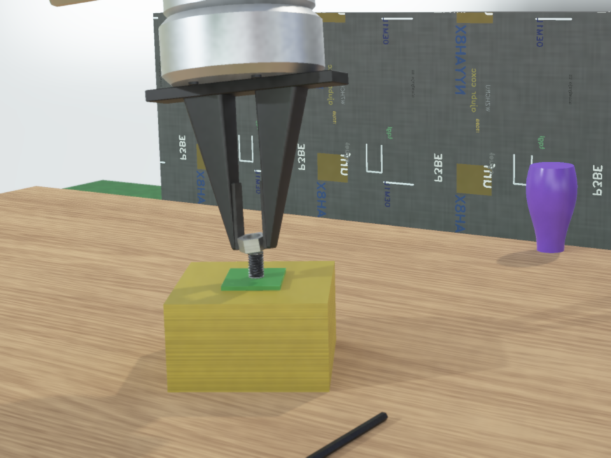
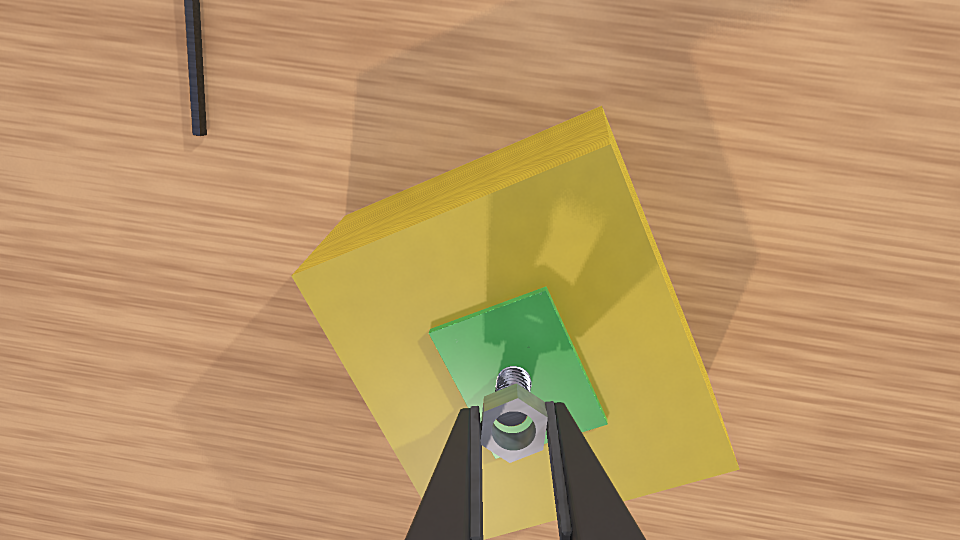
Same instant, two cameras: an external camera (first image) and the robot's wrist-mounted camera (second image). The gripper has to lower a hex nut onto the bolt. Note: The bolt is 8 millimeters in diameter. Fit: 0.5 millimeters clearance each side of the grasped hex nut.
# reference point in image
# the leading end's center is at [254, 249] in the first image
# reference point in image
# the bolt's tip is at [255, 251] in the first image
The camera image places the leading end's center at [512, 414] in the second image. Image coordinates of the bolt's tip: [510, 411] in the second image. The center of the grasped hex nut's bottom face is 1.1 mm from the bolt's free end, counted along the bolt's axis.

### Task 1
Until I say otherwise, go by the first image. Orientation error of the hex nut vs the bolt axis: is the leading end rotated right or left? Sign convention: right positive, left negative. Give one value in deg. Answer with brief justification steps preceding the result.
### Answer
Leading end at [254, 249]
10 mm back along its center line: [250, 230]
If it were straight, that would be at [253, 229]
The difference has a component of 2.8 px left
At about 2.05 px/mm, that's 2.8 / 2.05 = 1.4 mm
Its rear end leans asin(1.4 / 10) = 8° that way, so its leading end points right
Answer: +8
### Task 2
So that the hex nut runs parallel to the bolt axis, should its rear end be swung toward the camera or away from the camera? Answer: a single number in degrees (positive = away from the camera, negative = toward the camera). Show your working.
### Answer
If it were straight, the hex nut would be seen about 77° from end-on
It's seen about 76° from end-on
Its rear end leans 77 - 76 = 1° toward the camera, so its leading end points away from the camera
Answer: +1
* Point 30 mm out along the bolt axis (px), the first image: [253, 191]
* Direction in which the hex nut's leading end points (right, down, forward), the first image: [0.16, 0.96, 0.24]
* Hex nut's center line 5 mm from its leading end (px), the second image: [513, 426]
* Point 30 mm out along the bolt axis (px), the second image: [497, 510]
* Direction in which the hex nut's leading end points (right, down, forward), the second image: [0.01, -0.30, 0.95]
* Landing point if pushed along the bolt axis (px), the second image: [512, 411]
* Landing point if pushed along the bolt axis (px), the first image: [254, 251]
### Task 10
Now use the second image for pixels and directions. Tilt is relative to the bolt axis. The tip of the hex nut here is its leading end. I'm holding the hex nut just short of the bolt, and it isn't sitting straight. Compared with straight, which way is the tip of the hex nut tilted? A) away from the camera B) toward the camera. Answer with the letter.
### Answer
A
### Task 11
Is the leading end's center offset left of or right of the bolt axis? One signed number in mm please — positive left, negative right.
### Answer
-0.6
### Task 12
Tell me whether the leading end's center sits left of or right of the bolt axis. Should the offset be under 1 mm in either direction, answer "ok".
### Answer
ok
